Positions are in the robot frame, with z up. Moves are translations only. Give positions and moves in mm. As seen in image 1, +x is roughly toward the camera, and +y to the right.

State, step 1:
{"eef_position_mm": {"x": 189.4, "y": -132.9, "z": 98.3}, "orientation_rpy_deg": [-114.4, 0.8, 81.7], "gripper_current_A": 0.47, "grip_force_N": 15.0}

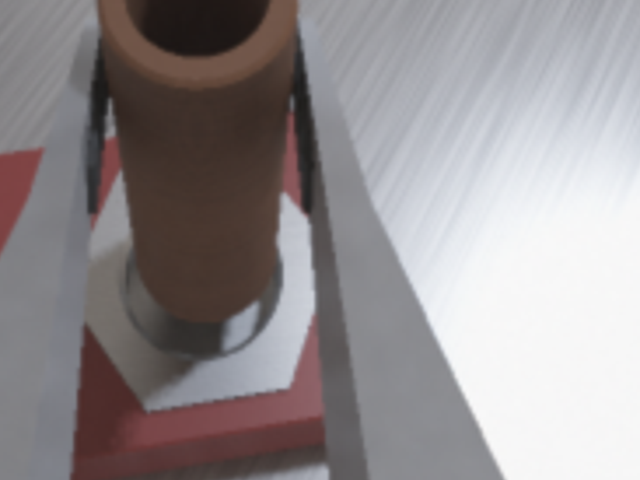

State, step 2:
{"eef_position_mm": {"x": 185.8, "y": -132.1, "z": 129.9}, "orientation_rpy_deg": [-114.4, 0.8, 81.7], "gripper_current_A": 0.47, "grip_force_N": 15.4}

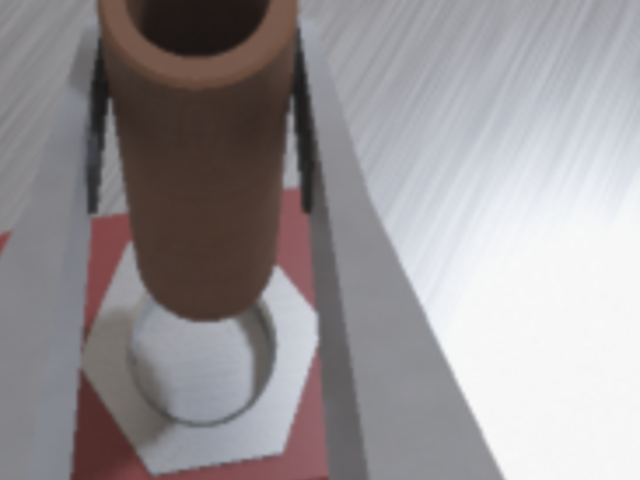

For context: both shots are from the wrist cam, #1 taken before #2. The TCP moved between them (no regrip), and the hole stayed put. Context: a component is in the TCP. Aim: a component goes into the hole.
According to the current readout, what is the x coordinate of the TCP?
185.8
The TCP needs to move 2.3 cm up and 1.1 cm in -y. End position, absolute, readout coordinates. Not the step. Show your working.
Now at {"x": 185.8, "y": -132.1, "z": 129.9}
Move by {"x": 0.0, "y": -11.0, "z": 23.0}
x: 185.8 + 0.0 = 185.8
y: -132.1 - 11.0 = -143.1
z: 129.9 + 23.0 = 152.9
Final answer: {"x": 185.8, "y": -143.1, "z": 152.9}
